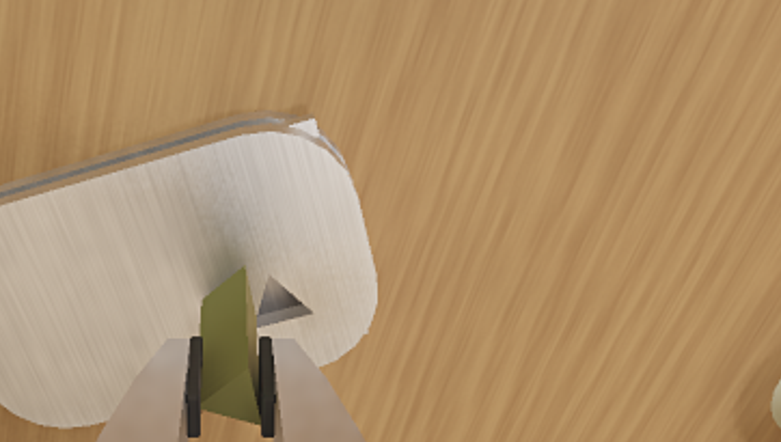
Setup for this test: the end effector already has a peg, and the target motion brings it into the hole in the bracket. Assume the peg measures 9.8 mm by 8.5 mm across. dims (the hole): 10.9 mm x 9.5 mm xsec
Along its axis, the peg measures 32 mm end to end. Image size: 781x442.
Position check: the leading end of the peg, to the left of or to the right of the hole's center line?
Left
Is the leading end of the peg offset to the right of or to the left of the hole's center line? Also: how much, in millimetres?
7.4 mm left
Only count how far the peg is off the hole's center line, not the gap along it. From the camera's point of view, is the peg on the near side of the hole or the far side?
The near side.
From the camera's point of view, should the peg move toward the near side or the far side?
Toward the far side.
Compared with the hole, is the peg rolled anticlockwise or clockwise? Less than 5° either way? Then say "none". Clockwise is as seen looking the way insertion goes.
Clockwise
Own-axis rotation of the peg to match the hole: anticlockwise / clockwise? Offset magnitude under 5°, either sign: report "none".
Anticlockwise
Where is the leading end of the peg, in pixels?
x=234, y=293
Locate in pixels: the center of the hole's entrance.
x=278, y=305
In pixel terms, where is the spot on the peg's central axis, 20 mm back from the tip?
x=234, y=356
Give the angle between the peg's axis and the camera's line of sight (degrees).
27
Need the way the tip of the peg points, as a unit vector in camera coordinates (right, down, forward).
[0.00, -0.52, 0.86]
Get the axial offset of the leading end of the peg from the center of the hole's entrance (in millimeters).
0.8
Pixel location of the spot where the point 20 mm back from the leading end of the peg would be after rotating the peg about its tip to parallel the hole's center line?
x=234, y=356
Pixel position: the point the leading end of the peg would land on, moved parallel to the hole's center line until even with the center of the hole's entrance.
x=234, y=291
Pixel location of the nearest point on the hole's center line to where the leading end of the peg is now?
x=279, y=308
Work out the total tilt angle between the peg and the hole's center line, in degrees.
0
